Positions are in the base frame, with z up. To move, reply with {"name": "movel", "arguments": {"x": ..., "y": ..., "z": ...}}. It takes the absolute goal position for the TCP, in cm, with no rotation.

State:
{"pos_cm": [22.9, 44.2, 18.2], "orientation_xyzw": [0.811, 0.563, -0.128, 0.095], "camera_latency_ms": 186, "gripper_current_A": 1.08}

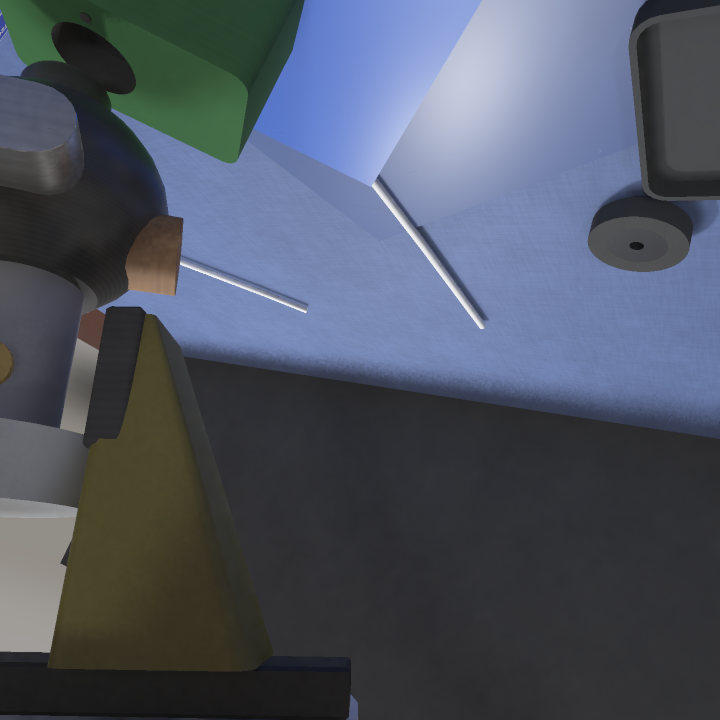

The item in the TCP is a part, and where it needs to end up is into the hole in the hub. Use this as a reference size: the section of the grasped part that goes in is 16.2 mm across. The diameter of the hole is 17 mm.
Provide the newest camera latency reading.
186 ms

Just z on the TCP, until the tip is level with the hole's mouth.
{"name": "movel", "arguments": {"x": 22.9, "y": 44.2, "z": 17.4}}

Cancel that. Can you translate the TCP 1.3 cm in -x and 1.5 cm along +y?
{"name": "movel", "arguments": {"x": 21.6, "y": 45.7, "z": 18.2}}
